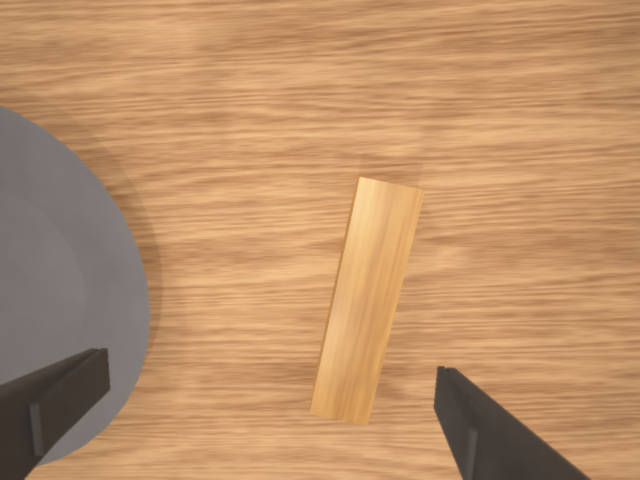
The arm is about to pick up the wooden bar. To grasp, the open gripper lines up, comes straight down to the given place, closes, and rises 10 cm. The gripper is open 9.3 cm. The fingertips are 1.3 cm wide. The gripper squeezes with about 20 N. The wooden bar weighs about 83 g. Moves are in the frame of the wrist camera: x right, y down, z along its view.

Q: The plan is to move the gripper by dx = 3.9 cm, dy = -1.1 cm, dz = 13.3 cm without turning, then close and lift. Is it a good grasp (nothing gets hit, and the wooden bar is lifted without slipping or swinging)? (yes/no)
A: yes

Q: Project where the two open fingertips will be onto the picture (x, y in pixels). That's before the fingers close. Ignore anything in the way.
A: (285, 282) and (434, 289)
